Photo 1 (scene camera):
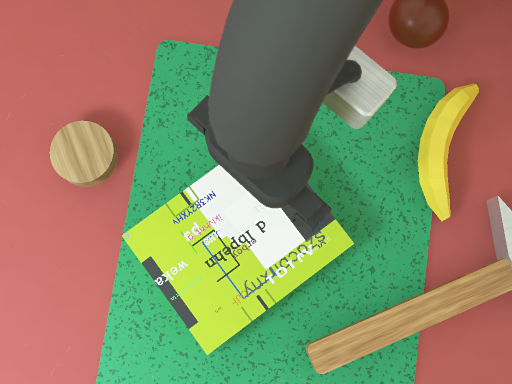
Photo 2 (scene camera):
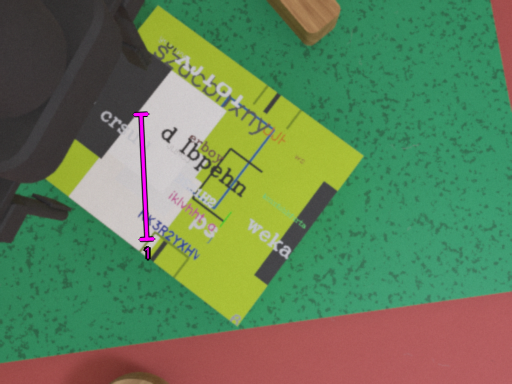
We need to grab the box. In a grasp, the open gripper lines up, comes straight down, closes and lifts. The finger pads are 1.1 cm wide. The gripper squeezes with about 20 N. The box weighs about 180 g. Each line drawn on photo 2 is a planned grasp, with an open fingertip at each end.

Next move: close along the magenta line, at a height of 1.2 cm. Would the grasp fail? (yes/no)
yes
